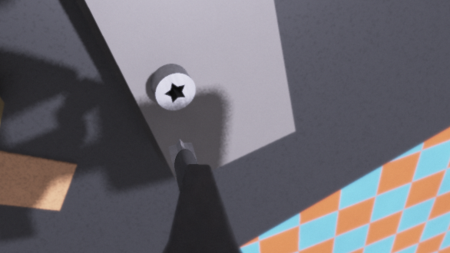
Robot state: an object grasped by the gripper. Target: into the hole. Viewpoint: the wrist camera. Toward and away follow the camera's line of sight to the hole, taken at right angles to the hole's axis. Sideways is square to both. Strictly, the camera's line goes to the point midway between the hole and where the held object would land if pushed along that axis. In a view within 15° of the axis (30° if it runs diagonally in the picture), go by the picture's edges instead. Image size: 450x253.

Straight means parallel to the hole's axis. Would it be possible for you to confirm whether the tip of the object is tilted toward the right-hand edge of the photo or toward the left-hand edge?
It is tilted toward the right-hand edge.
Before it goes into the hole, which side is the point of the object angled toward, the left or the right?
It's angled toward the right.
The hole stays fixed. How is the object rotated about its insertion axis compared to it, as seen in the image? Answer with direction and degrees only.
clockwise 13 degrees
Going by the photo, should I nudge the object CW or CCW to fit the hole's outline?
Nudge it 13° CCW.
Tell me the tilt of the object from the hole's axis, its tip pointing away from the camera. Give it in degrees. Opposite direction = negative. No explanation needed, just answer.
-5
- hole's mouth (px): [175, 92]
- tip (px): [180, 147]
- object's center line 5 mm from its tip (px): [183, 161]
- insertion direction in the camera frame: [-0.31, -0.55, 0.77]
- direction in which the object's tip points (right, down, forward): [-0.22, -0.67, 0.71]
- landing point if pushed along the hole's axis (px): [158, 101]
